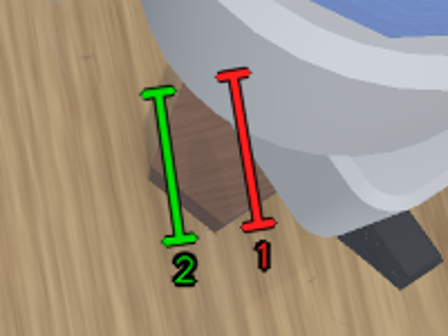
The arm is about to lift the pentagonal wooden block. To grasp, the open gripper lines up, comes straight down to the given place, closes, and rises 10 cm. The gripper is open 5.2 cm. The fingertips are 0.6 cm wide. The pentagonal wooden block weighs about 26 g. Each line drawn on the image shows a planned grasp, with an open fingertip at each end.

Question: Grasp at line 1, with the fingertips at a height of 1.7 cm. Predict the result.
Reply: It's held firmly, and lifts cleanly.
